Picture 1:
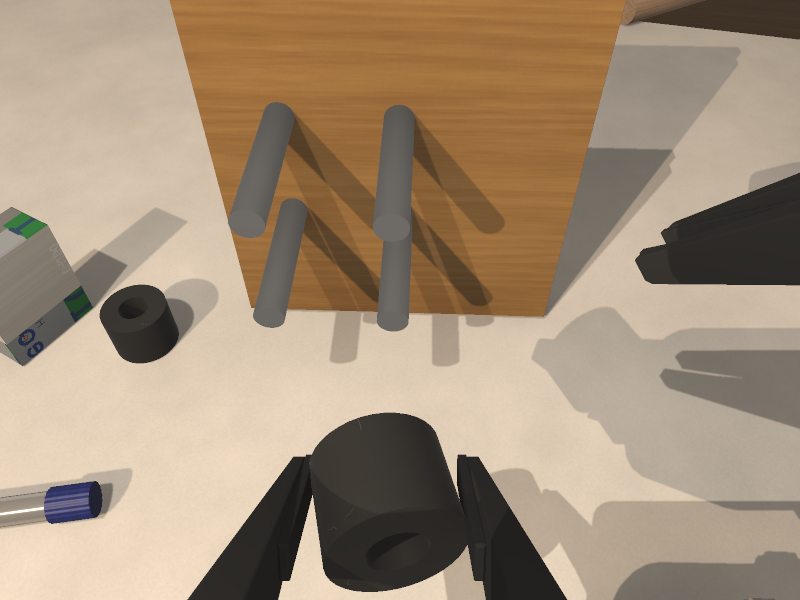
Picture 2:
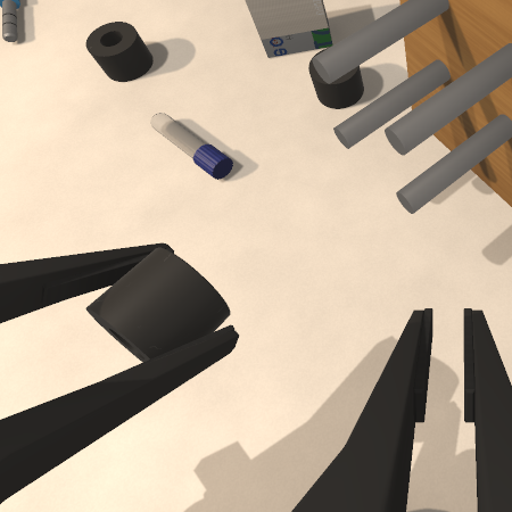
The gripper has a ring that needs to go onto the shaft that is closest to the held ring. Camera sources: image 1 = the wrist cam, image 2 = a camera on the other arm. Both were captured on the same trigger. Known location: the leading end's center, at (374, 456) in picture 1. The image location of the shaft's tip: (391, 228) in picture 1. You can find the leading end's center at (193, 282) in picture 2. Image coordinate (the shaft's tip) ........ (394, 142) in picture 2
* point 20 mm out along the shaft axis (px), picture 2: (338, 181)
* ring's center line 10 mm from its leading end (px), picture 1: (386, 503)
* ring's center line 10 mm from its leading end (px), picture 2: (160, 313)
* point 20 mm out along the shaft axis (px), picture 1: (387, 286)
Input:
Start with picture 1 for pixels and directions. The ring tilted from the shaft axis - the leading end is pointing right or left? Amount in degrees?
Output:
14.5° left
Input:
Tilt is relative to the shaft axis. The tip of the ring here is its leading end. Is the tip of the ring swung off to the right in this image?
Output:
No.
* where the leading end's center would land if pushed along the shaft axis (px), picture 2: (394, 140)
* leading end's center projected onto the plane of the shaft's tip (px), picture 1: (391, 225)
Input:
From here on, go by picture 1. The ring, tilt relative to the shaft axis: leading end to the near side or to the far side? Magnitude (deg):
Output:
10.1° to the far side
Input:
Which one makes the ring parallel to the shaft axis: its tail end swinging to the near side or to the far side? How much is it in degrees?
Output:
10.1° to the far side
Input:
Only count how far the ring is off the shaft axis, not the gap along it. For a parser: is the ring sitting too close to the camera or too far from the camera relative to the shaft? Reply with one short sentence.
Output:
It is too close to the camera.
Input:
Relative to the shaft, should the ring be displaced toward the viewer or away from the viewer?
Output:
Away from the viewer
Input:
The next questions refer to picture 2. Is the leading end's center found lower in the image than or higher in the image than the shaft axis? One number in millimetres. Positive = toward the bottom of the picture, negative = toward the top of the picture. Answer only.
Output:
0
